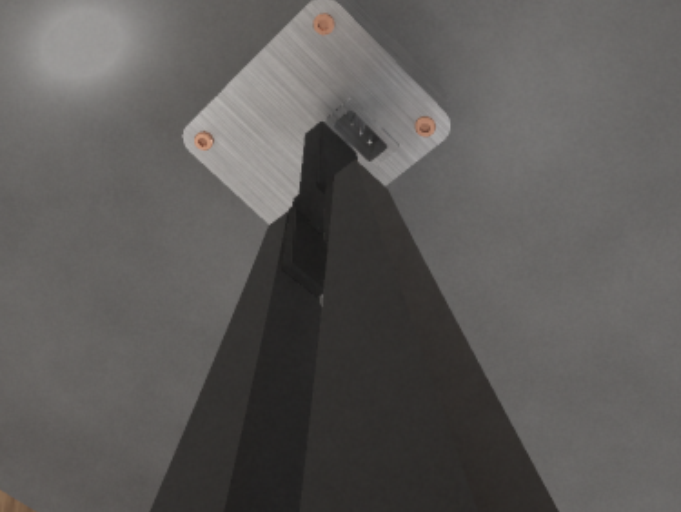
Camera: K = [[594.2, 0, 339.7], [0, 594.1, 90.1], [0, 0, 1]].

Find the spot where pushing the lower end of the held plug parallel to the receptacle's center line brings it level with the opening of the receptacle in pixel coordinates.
(334, 135)
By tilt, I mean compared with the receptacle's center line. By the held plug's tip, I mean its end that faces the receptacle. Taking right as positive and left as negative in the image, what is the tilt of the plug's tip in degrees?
-10.3°
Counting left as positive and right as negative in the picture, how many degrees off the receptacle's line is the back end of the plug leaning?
-10.3°
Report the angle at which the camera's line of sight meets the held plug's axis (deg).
31.9 deg
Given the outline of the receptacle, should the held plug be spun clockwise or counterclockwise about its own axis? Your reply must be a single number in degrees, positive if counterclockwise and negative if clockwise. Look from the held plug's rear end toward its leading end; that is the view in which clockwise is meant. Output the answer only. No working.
3.2
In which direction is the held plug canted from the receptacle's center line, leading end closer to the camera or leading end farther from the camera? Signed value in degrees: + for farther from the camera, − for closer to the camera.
-3.1
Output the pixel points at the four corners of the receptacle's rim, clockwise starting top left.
(331, 125), (350, 108), (389, 146), (369, 162)
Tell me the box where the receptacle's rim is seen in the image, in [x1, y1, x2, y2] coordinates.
[331, 108, 389, 162]
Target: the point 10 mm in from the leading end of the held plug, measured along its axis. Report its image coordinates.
(330, 169)
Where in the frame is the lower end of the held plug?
(331, 143)
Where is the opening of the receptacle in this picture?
(360, 136)
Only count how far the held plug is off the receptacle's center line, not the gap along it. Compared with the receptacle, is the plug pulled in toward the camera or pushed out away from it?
Pushed out
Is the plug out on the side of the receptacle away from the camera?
Yes
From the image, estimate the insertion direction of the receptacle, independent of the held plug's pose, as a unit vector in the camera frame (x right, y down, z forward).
[0.16, -0.35, 0.92]
